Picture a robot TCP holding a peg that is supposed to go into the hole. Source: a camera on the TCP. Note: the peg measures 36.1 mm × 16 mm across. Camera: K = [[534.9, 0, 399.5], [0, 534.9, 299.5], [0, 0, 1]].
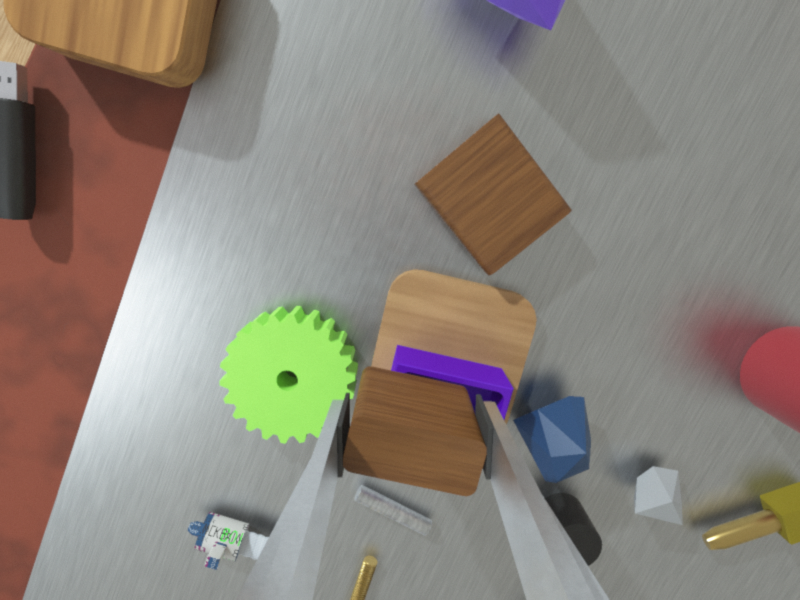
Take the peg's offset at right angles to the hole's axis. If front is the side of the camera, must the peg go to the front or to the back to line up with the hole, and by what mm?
To the back, 5.0 mm.

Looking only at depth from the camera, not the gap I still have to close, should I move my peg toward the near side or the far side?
Toward the far side.

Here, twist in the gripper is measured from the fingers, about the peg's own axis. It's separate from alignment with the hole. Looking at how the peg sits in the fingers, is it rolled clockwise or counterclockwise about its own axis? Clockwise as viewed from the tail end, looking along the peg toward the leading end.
clockwise

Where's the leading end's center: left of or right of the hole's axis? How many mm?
left, 11.9 mm

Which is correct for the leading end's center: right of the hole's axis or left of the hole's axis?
left
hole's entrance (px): (448, 404)
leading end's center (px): (411, 398)
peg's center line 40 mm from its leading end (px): (414, 455)
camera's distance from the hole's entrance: 18.7 cm
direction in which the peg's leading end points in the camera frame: [0.00, -0.19, 0.98]
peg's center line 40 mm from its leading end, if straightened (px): (415, 456)
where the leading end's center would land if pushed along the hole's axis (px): (411, 395)
